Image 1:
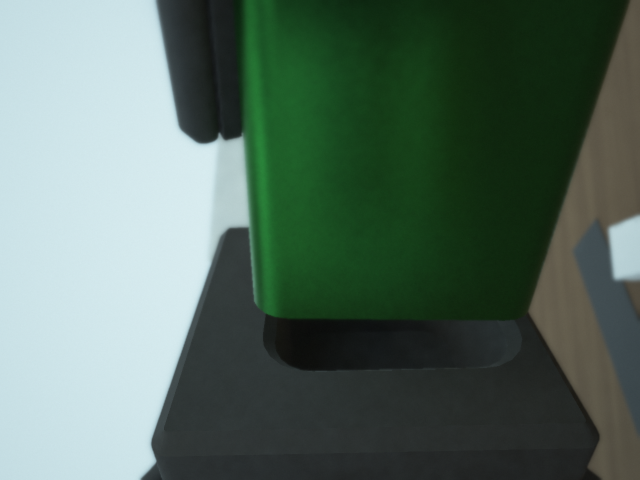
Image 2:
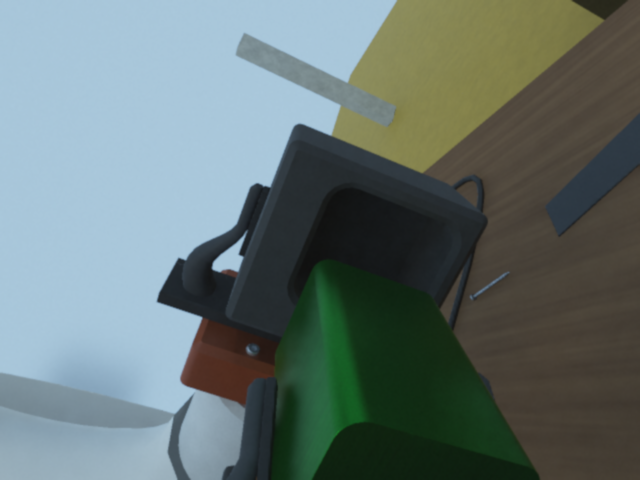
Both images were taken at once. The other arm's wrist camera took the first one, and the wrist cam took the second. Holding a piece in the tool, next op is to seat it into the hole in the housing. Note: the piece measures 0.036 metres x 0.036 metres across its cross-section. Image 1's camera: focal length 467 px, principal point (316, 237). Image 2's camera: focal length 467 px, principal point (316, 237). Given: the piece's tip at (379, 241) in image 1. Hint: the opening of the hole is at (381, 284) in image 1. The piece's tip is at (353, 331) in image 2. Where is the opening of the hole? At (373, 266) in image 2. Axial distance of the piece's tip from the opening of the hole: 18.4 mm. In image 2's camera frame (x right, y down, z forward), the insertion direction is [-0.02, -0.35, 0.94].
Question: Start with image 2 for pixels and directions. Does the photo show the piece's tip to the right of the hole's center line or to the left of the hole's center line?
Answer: left
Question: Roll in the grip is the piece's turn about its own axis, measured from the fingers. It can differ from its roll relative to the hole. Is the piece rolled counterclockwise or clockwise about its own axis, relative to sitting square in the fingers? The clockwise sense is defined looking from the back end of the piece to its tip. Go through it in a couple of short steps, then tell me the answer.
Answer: Across its tip, its midline runs from (293, 311) to (411, 349)
Square in the fingers, that would run from (289, 336) to (417, 326)
So it's rolled about 25° clockwise
=> clockwise
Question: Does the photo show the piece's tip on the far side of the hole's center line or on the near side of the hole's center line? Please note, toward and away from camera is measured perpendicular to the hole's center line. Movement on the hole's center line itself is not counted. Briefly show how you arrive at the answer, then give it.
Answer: Image 2: tip at (353, 331), hole at (373, 266)
Image 1: tip at (379, 241), hole at (381, 284)
Let g be the gap along the axis, d the offset away from image 2's camera, and s the offset to the right in image 2
s ≈ -9.8 mm
In image 2 it looks 15.4 mm out along the axis: 0.43 g + 0.9 d + 0.07 s = 15.4
In image 1 it looks 6.6 mm out along the axis: 0.8 g - 0.43 d + 0.43 s = 6.6
Solving: g = 18.4 mm, d = 9.1 mm
=> far side
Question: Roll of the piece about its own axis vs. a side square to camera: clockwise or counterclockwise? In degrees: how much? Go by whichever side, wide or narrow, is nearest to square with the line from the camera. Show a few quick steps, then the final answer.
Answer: Across its tip, its midline runs from (293, 311) to (411, 349)
Square to the camera, that would run from (291, 346) to (417, 315)
So it's rolled about 36° clockwise
=> 36° clockwise
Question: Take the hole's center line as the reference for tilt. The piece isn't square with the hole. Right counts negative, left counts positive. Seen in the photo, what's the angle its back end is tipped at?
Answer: -2°
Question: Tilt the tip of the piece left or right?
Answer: Right
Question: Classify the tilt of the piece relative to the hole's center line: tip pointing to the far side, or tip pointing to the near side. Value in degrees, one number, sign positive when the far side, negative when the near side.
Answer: -2
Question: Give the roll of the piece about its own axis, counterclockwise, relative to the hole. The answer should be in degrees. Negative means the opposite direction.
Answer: 0
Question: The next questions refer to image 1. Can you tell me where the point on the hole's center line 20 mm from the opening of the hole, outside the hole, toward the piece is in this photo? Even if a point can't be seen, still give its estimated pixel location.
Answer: (385, 194)
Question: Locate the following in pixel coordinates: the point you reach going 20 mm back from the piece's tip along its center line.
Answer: (392, 114)
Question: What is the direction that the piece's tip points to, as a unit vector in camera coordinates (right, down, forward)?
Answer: [-0.01, 0.85, 0.52]
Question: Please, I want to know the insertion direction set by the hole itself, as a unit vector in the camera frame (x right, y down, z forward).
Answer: [0.03, 0.85, 0.52]
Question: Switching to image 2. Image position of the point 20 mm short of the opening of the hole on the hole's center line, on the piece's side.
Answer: (383, 297)
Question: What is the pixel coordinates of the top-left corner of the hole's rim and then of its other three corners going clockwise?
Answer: (338, 182), (463, 231), (403, 340), (287, 300)
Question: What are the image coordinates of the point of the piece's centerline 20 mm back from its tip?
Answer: (365, 377)
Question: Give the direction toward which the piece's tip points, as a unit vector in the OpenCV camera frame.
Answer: [-0.06, -0.37, 0.93]
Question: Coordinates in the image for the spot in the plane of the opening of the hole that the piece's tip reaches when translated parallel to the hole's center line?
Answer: (348, 299)
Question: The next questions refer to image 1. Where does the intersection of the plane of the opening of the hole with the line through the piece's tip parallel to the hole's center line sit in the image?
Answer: (375, 330)
